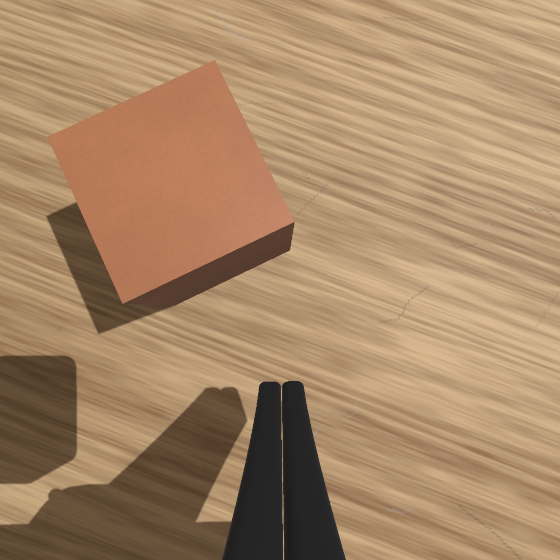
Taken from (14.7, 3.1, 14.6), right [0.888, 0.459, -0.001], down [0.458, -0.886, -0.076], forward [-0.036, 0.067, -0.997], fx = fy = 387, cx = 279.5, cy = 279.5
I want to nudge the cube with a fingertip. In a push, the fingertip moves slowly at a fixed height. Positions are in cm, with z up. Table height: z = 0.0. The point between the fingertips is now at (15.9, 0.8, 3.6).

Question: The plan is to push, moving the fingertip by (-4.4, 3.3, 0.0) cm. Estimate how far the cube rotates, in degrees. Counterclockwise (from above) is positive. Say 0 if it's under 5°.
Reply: 0
